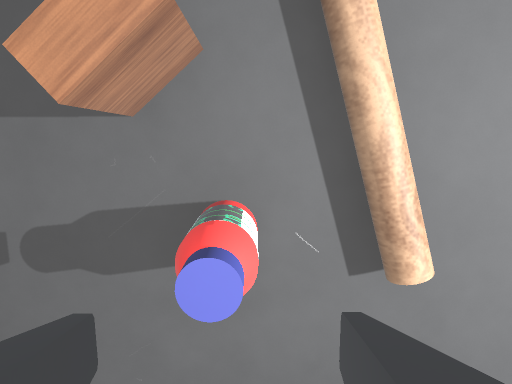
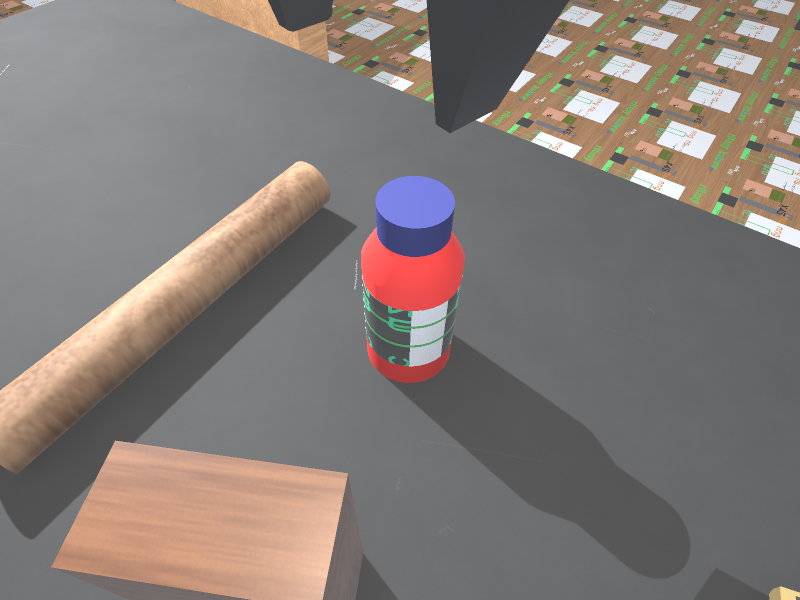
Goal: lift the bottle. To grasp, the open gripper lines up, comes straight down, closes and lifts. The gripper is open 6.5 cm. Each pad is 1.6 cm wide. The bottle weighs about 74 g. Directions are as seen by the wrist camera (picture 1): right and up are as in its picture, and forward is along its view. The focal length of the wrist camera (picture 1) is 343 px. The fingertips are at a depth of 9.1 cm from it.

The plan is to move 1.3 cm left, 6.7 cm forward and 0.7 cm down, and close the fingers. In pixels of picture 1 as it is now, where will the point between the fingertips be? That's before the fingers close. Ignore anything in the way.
(205, 292)

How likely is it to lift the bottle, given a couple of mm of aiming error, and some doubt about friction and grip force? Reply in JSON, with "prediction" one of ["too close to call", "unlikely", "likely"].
{"prediction": "likely"}

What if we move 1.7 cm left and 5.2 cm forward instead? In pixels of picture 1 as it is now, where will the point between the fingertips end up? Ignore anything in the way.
(190, 286)

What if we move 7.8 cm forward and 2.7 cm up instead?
(235, 216)

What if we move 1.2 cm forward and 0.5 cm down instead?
(222, 338)

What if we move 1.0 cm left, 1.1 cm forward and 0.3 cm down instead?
(190, 332)
